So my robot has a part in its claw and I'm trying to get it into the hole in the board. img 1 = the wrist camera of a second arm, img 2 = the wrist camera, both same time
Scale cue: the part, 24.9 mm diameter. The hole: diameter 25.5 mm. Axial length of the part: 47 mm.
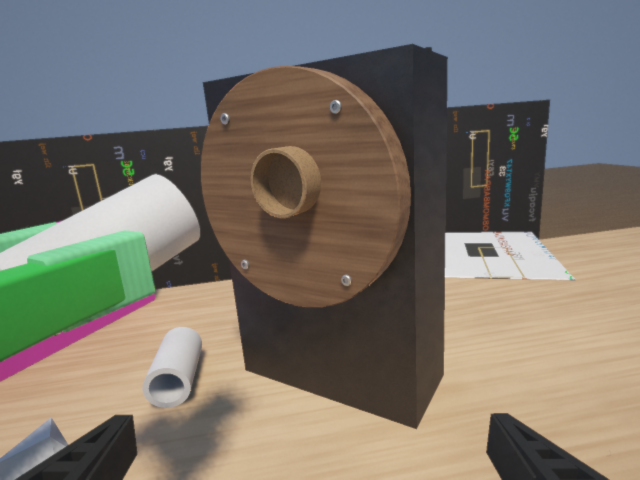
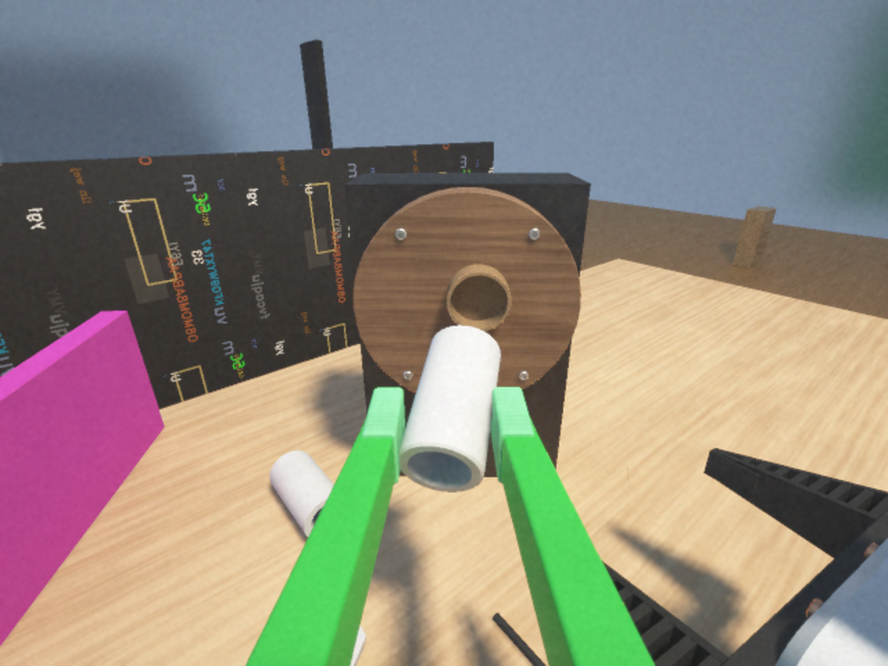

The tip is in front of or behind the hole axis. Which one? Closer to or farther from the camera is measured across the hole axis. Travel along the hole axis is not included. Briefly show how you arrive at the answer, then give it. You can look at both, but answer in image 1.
Image 1: tip at [173, 209], hole at [276, 184]
Image 2: tip at [465, 352], hole at [478, 303]
Let g be the gap along the axis, d the offset away from image 1's camera, and s the offset downward in image 1
s ≈ -0.5 mm
In image 1 it looks 34.4 mm out along the axis: 0.63 g + 0.77 d = 34.4
In image 2 it looks -6.8 mm across the axis (right is positive): -1.0 d + 0.07 s = -6.8
Solving: g = 46.3 mm, d = 6.8 mm
=> behind
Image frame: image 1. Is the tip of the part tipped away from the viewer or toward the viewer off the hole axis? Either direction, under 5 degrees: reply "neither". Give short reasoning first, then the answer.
If it were straight, the part would be seen about 54° from end-on
It's seen about 68° from end-on
Its rear end leans 68 - 54 = 14° away from the viewer, so its tip points toward the viewer
=> toward
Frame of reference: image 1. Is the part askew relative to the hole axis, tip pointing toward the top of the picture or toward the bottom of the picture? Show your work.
Tip at [173, 209]
10 mm back along its center line: [147, 225]
If it were straight, that would be at [146, 216]
The difference has a component of 8.7 px toward the bottom of the picture
At about 3.29 px/mm, that's 8.7 / 3.29 = 2.6 mm
Its rear end leans asin(2.6 / 10) = 15° that way, so its tip points toward the top of the picture
=> up
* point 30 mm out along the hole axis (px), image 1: [223, 198]
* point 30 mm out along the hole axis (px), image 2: [482, 331]
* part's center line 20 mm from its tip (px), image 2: [455, 395]
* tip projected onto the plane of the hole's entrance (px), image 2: [463, 305]
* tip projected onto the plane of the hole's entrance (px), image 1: [264, 186]
